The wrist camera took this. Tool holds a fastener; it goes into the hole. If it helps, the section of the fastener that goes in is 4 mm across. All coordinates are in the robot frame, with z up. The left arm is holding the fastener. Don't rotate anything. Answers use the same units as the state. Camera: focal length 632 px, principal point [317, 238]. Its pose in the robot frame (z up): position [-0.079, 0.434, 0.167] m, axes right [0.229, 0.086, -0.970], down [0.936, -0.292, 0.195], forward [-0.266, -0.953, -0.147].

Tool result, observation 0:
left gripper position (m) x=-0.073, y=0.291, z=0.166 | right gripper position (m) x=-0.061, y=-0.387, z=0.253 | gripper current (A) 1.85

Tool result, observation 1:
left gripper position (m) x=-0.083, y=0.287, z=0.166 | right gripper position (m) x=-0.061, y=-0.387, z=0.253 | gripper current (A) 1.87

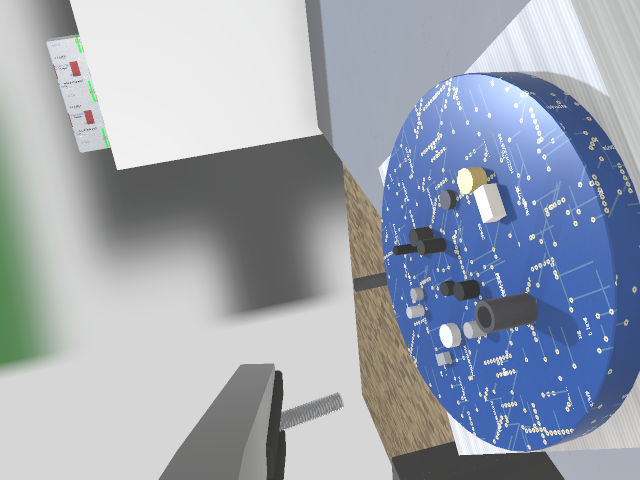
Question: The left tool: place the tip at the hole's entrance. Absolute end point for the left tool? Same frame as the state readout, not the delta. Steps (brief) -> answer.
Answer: Now at x=-0.083, y=0.287, z=0.166
Move by x=-0.011, y=-0.005, z=-0.040
x: -0.083 - 0.011 = -0.094
y: 0.287 - 0.005 = 0.282
z: 0.166 - 0.040 = 0.126
Answer: x=-0.094, y=0.282, z=0.126
